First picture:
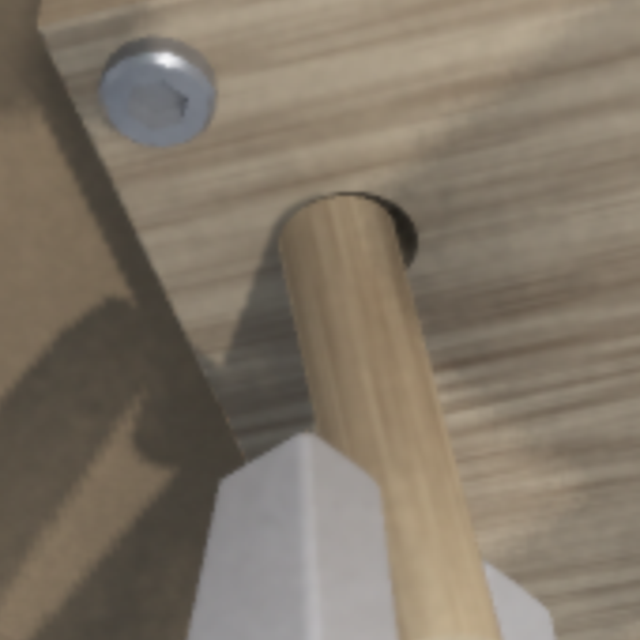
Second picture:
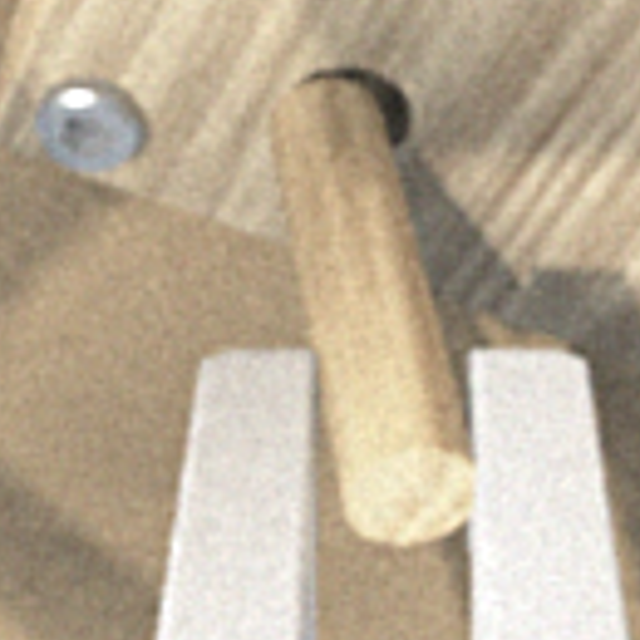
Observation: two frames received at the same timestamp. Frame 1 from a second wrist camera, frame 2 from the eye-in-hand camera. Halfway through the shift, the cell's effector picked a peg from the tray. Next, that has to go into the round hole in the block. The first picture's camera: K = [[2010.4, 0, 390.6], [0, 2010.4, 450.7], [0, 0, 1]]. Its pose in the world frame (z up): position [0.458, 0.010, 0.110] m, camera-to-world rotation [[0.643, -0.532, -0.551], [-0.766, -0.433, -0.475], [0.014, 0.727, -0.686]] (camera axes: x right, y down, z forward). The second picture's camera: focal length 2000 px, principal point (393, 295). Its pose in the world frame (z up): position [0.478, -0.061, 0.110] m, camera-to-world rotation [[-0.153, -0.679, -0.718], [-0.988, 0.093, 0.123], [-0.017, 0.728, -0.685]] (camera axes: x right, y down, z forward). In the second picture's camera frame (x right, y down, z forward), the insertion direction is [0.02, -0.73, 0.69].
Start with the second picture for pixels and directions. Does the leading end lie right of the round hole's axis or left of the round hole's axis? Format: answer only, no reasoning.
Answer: Left
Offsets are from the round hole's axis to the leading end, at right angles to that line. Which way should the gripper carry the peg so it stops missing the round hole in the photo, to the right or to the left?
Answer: It should carry it to the right.
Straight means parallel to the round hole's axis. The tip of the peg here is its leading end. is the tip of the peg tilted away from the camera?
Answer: yes
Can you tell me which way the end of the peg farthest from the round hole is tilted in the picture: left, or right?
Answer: Right
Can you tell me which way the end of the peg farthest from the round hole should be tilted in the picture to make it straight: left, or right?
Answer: Left
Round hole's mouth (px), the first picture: (352, 243)
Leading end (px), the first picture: (336, 238)
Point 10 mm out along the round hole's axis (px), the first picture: (352, 352)
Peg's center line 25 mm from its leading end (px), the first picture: (413, 561)
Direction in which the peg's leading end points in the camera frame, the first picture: [-0.19, -0.78, 0.60]
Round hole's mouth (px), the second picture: (348, 116)
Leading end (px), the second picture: (324, 124)
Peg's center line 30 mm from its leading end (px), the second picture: (405, 465)
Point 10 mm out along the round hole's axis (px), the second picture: (343, 225)
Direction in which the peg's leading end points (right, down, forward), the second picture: [-0.17, -0.67, 0.72]
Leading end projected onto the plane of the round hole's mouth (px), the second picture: (325, 115)
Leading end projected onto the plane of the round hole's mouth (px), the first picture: (336, 229)
